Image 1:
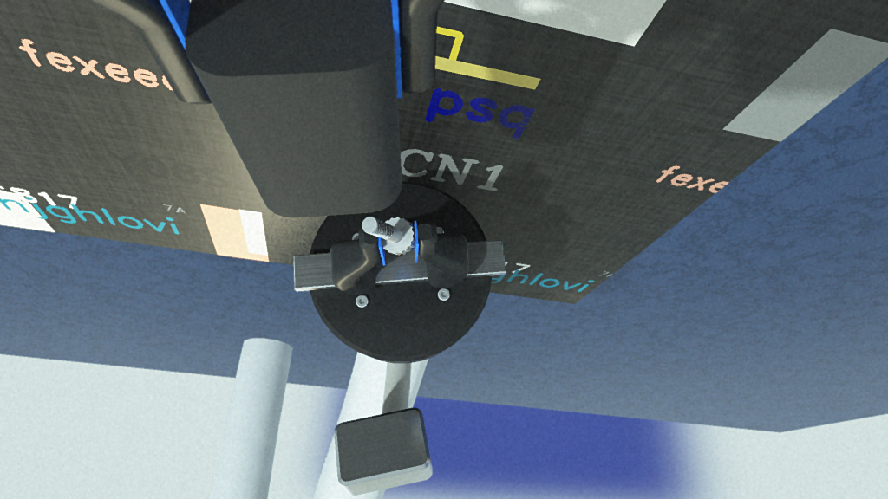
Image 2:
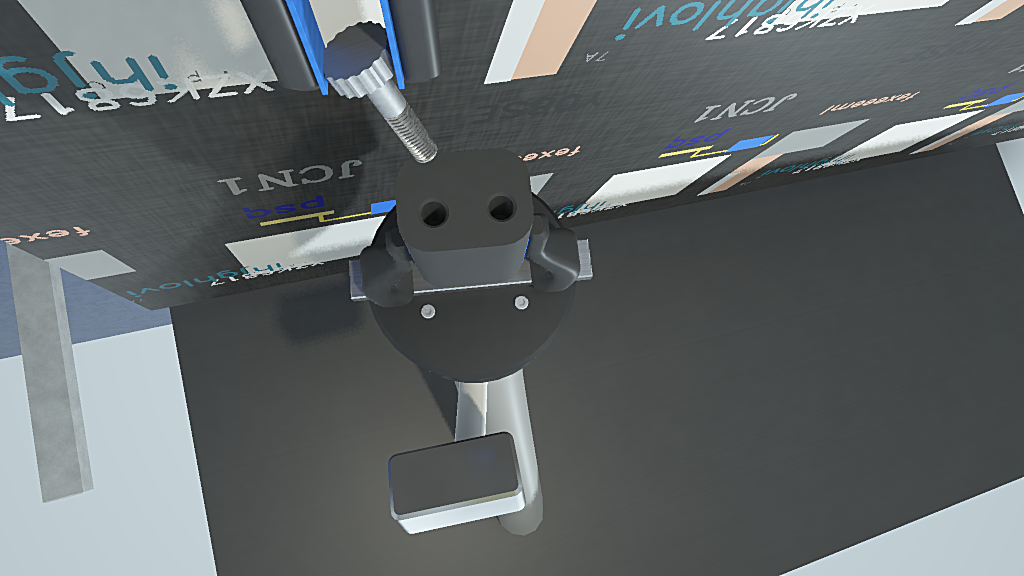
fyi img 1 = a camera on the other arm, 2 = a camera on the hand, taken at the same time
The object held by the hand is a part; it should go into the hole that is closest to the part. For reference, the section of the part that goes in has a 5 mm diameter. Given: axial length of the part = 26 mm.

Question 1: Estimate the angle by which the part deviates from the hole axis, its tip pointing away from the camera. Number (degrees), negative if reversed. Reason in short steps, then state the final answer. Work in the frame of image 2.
Tip at (426, 152)
20 mm back along its center line: (372, 77)
If it were straight, that would be at (413, 100)
The difference has a component of 38.0 px farther from the camera
At about 5.75 px/mm, that's 38.0 / 5.75 = 6.6 mm
Its back end leans asin(6.6 / 20) = 19° that way, so its tip points closer to the camera
Answer: -19
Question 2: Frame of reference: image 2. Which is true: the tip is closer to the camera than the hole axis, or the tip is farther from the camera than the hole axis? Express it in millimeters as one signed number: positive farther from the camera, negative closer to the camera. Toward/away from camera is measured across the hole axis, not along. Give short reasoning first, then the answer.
Image 2: tip at (426, 152), hole at (433, 212)
Image 1: tip at (369, 224), hole at (364, 178)
Let g be the gap along the axis, d the offset away from image 2's camera, and s the offset to the right in image 2
s ≈ 1.6 mm
In image 2 it looks 11.3 mm out along the axis: 0.32 g + 0.95 d - 0.02 s = 11.3
In image 1 it looks 13.2 mm out along the axis: 0.56 g - 0.8 d - 0.21 s = 13.2
Solving: g = 27.8 mm, d = 2.6 mm
Answer: 2.6
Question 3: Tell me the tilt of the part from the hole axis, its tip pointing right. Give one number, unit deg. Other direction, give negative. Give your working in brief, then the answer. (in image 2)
Tip at (426, 152)
20 mm back along its center line: (372, 77)
If it were straight, that would be at (413, 100)
The difference has a component of 34.5 px left
At about 6.28 px/mm, that's 34.5 / 6.28 = 5.5 mm
Its back end leans asin(5.5 / 20) = 16° that way, so its tip points right
Answer: 16
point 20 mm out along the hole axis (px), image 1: (371, 219)
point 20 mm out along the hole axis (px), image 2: (424, 182)
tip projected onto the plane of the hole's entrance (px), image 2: (437, 201)
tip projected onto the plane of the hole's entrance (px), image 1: (359, 168)
